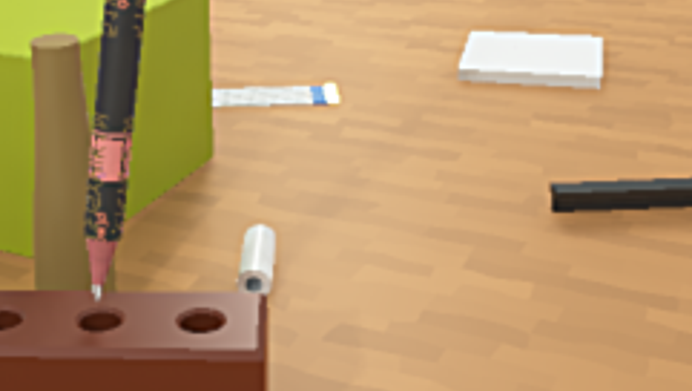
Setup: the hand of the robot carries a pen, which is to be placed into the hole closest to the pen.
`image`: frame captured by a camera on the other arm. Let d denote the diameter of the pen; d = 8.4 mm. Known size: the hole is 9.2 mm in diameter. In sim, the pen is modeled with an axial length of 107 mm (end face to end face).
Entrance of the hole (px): [99, 319]
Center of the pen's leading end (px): [96, 299]
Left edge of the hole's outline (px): [78, 320]
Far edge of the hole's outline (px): [99, 308]
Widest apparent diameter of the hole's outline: 43 px
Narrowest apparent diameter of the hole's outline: 21 px
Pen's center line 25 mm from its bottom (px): [107, 190]
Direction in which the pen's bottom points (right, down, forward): [-0.10, 0.95, 0.31]
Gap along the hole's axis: 2 mm
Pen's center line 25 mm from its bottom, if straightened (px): [88, 194]
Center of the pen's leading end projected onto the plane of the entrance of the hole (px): [97, 307]
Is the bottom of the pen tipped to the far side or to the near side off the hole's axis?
Near side
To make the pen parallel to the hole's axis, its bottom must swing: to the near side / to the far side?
Far side
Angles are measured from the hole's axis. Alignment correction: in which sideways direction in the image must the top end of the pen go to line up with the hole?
Left
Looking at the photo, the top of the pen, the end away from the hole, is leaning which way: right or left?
right
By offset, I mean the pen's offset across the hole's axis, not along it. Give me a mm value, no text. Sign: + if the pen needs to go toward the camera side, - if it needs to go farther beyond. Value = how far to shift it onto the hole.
5
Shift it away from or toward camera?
Toward
